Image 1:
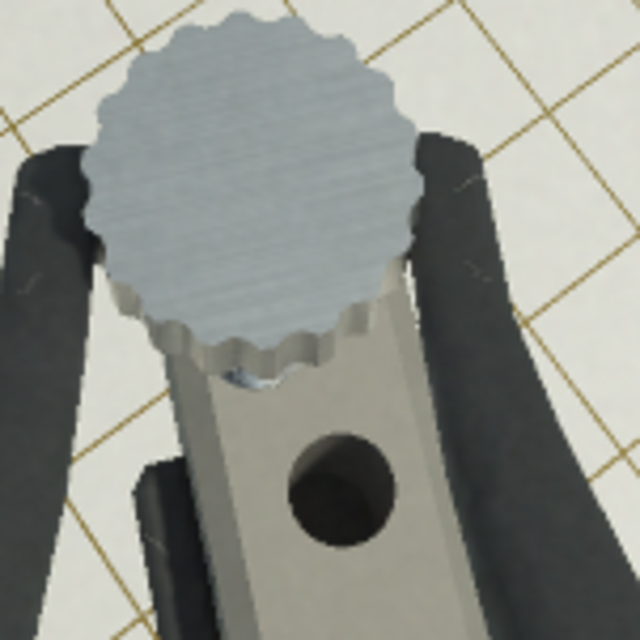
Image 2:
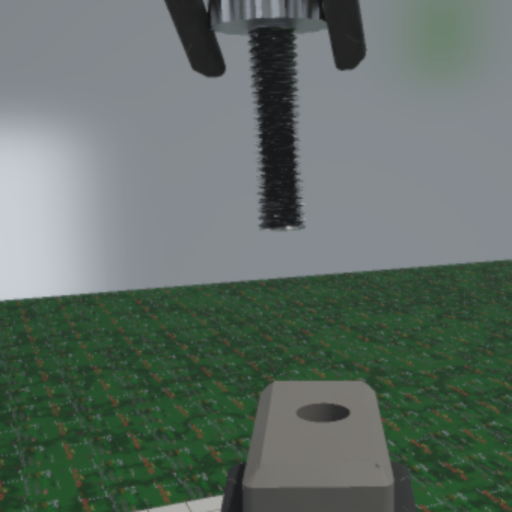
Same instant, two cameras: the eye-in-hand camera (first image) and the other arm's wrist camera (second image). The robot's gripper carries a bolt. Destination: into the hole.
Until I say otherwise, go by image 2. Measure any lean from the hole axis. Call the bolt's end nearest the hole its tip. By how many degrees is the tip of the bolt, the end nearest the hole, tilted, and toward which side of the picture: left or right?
2° to the right
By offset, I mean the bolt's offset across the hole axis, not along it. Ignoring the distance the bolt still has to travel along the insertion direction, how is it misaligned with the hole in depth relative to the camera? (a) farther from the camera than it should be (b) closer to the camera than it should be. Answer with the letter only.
a
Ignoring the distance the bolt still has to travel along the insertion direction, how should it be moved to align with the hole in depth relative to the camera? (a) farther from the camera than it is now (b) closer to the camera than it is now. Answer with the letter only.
b
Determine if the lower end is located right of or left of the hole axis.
left
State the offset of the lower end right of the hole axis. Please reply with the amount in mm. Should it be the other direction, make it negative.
-6.4
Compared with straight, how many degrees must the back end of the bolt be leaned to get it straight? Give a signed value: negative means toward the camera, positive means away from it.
-2°
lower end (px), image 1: [255, 334]
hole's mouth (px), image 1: [341, 489]
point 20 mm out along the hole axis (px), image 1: [361, 450]
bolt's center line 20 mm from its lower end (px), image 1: [254, 261]
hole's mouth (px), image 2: [323, 412]
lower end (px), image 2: [282, 228]
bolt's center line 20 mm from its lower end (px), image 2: [275, 101]
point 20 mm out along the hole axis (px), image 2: [322, 291]
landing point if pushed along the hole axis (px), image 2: [284, 396]
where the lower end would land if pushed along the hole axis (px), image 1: [242, 406]
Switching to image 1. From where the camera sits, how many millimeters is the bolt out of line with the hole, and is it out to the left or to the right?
8.2 mm, to the left
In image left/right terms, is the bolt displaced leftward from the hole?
Yes
